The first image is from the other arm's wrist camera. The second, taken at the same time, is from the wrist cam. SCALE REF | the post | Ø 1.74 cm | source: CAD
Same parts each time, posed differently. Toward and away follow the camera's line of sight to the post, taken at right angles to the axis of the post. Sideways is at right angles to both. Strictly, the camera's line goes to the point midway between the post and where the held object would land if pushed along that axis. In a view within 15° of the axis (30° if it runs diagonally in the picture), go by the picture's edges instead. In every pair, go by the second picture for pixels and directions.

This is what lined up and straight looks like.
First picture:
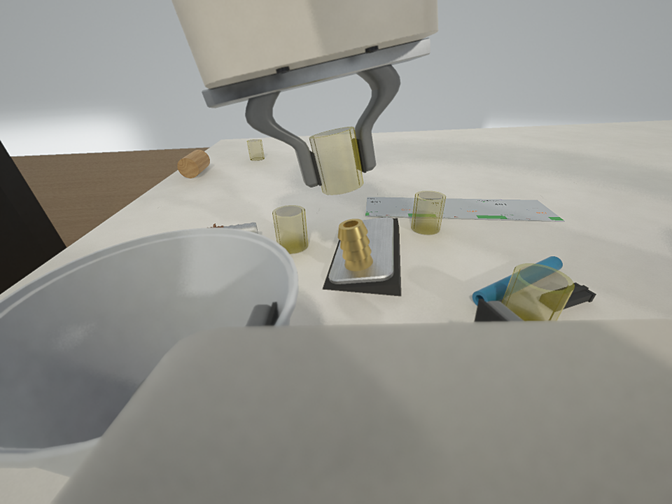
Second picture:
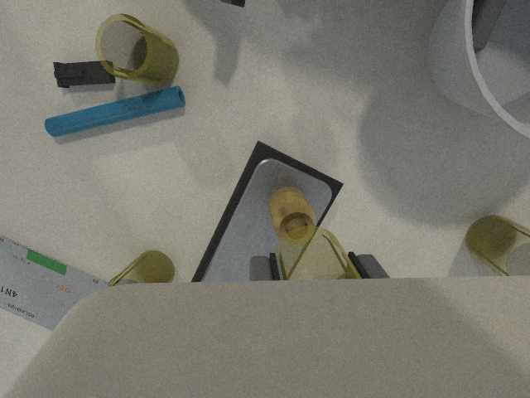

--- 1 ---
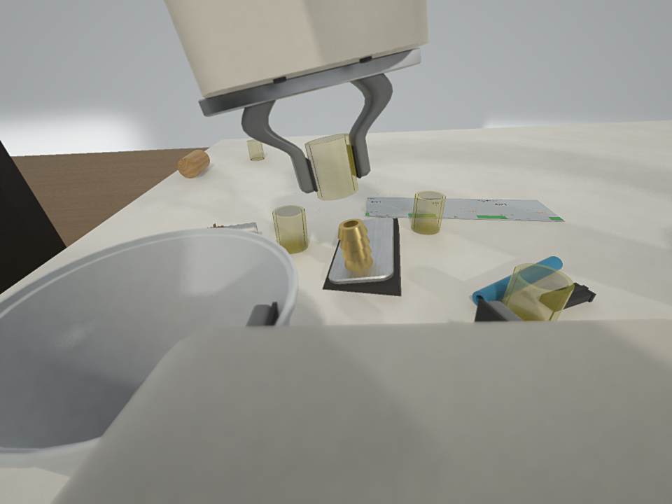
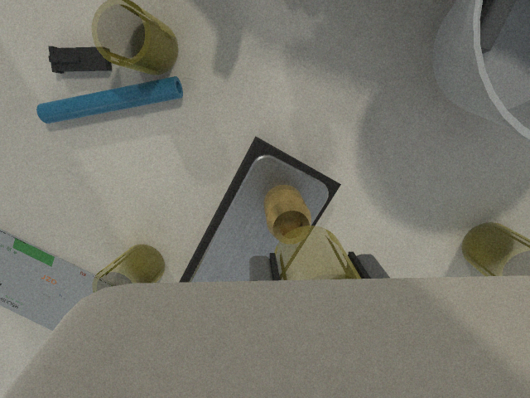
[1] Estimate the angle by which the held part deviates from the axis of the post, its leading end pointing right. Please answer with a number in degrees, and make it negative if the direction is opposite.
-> 0.4
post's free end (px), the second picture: (291, 227)
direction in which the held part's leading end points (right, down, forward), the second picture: [-0.05, -0.33, 0.94]

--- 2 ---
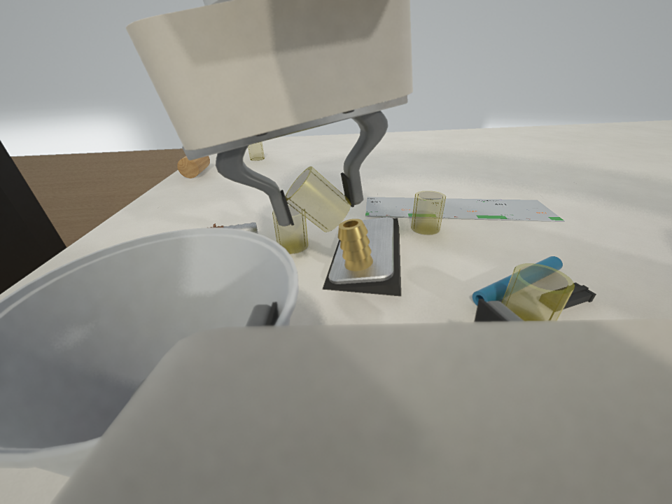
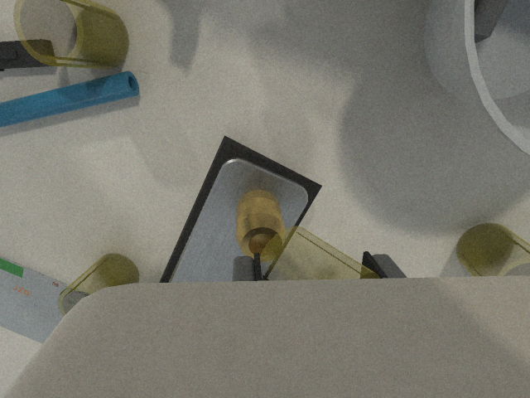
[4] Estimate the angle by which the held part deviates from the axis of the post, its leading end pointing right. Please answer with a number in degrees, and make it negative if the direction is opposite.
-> -33.7
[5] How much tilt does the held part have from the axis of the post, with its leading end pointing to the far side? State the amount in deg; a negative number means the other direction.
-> -8.5
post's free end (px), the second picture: (261, 245)
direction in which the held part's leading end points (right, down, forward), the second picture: [-0.61, -0.37, 0.70]
